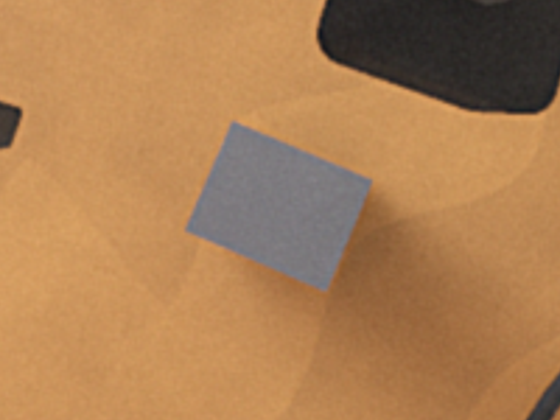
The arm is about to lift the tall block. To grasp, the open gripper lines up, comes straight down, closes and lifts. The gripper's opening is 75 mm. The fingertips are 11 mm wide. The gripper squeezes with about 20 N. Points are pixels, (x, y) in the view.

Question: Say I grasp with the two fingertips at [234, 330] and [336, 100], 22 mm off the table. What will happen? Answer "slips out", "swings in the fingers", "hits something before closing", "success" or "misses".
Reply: success
